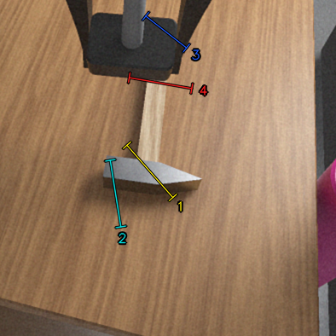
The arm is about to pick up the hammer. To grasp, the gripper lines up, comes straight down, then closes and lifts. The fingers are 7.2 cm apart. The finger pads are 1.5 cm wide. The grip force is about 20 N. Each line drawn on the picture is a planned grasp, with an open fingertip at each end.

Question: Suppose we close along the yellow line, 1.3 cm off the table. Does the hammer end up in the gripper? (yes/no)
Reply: yes
